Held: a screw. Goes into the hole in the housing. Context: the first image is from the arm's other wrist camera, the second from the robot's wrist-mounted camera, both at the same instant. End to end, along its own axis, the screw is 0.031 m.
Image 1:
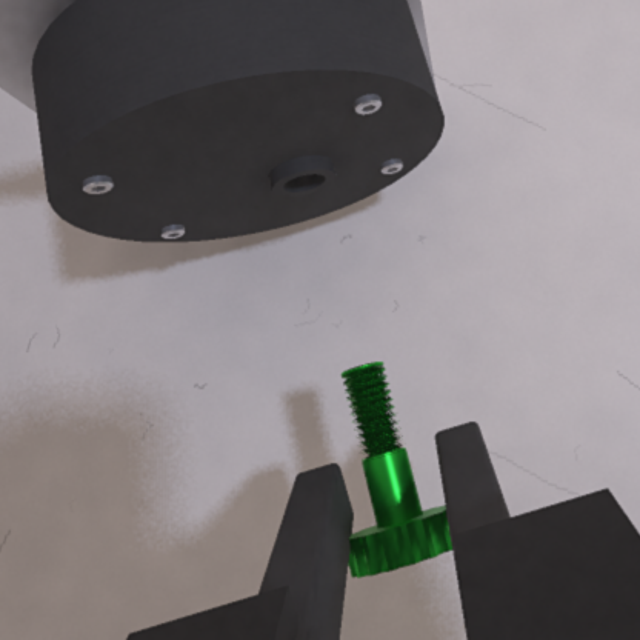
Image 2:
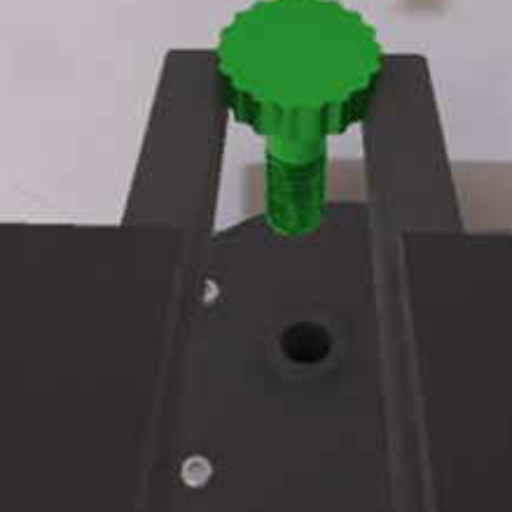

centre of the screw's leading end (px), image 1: (362, 367)
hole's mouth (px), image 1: (304, 183)
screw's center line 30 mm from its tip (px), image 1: (408, 552)
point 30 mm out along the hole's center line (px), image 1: (341, 335)
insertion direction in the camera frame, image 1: [-0.27, -0.91, 0.32]
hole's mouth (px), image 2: (306, 341)
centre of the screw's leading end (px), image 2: (294, 213)
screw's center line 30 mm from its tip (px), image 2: (298, 53)
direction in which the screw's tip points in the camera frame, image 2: [-0.01, 0.69, 0.73]
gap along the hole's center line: 37 mm
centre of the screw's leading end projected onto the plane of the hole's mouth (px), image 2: (290, 357)
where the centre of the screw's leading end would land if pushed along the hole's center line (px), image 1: (313, 174)
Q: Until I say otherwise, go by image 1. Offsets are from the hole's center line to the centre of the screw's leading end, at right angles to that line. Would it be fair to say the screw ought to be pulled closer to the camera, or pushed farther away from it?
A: pushed
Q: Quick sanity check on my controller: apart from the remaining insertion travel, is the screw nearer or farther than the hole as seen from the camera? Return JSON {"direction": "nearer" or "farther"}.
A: {"direction": "nearer"}
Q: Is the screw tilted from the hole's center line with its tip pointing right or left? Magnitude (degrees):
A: 0°
